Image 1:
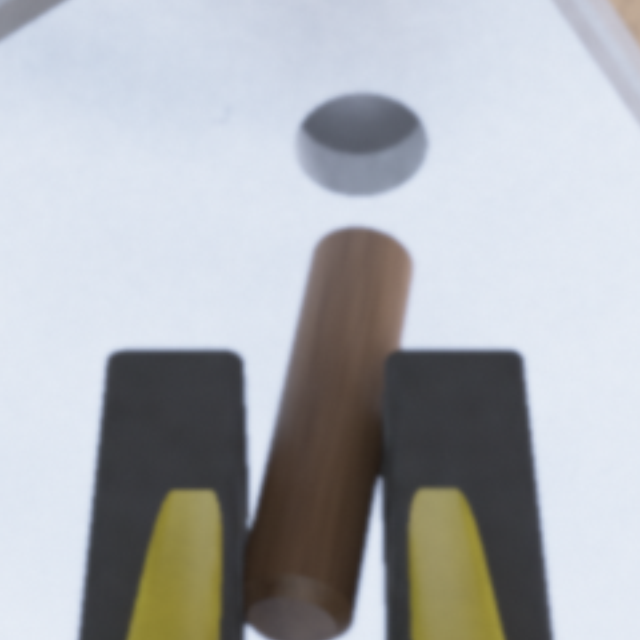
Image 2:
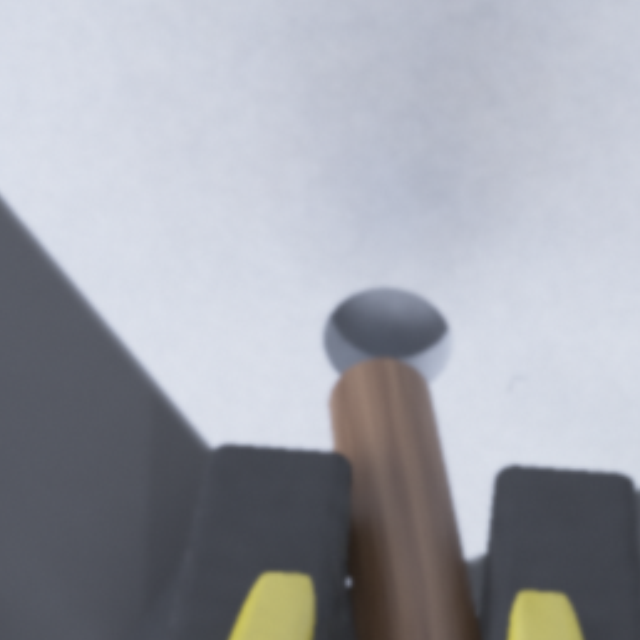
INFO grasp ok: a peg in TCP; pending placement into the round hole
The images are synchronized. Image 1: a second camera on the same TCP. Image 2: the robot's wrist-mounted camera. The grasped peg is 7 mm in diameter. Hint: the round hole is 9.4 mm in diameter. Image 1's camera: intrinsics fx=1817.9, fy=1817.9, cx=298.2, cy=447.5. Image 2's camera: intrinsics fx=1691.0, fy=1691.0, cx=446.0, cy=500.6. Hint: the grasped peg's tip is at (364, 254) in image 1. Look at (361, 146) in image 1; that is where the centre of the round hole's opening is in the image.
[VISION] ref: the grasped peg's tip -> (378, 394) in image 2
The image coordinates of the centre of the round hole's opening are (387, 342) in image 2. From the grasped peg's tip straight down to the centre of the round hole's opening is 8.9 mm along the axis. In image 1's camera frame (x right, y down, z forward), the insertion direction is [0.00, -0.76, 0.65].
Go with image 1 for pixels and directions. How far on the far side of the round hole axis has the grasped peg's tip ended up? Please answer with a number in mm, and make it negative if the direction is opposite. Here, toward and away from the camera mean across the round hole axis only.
2

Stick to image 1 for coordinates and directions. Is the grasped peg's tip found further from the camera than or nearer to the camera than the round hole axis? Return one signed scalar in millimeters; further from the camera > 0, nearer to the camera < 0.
2

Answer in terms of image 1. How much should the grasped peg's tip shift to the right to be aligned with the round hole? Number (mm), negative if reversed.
0

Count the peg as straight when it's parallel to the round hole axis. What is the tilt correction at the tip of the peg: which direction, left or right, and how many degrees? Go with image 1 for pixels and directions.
Left, 9°

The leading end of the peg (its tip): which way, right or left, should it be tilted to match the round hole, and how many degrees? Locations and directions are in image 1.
Left, 9°
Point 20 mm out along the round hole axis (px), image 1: (366, 355)
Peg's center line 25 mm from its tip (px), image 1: (305, 554)
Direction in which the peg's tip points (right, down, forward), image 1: [0.16, -0.77, 0.62]
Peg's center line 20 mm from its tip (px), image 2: (410, 591)
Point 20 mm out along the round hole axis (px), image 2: (367, 522)
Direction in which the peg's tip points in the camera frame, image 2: [-0.12, -0.62, 0.78]
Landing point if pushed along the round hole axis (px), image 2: (387, 321)
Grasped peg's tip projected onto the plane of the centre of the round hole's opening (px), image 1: (362, 166)
